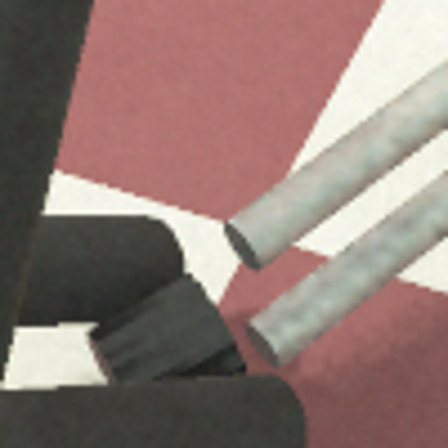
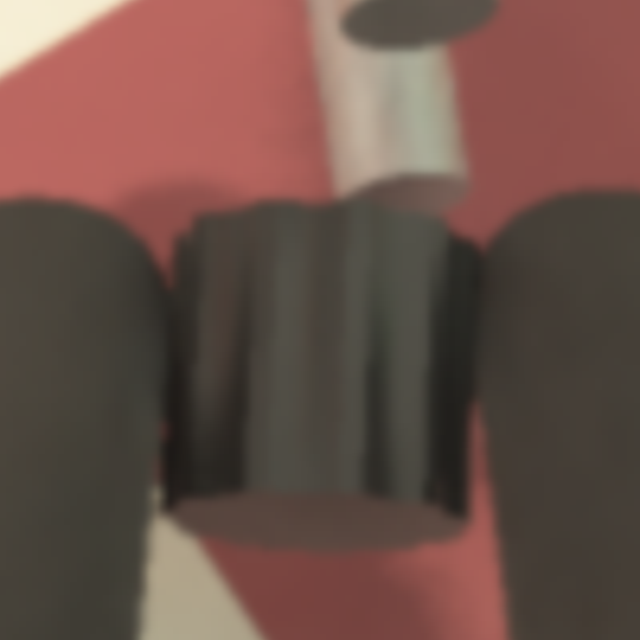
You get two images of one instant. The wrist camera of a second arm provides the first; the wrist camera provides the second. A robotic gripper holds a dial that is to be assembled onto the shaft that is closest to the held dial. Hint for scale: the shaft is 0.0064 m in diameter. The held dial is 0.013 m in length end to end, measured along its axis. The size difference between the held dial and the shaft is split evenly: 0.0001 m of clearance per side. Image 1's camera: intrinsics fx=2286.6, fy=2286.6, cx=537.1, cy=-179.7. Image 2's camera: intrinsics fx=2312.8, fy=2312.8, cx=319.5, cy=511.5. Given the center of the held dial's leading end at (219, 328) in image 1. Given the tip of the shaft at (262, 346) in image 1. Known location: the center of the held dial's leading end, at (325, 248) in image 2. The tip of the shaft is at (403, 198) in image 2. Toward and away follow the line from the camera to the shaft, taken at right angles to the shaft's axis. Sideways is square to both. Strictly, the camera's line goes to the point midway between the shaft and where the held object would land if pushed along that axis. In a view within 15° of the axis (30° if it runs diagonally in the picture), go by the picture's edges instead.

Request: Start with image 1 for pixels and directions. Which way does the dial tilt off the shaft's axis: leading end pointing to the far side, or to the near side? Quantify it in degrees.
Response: Near side, 7 degrees

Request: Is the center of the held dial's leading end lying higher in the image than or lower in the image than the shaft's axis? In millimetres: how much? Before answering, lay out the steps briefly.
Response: Leading end at (219, 328), shaft at (262, 346)
Gap along the axis ≈ 2.7 mm
Pushed straight on, it lands at (238, 314)
Its miss has a component of 39.9 px toward the top of the picture
Scale that way ≈ 8.83 px/mm
Offset = 39.9 / 8.83 = 4.5 mm
So: Higher, 4.5 mm

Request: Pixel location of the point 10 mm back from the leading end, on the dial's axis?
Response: (140, 374)

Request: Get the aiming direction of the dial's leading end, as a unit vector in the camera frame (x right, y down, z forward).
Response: [0.83, -0.43, 0.35]

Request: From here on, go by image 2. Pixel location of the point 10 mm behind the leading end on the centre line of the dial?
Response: (317, 457)

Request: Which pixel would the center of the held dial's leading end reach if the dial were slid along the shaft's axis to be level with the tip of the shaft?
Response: (317, 194)
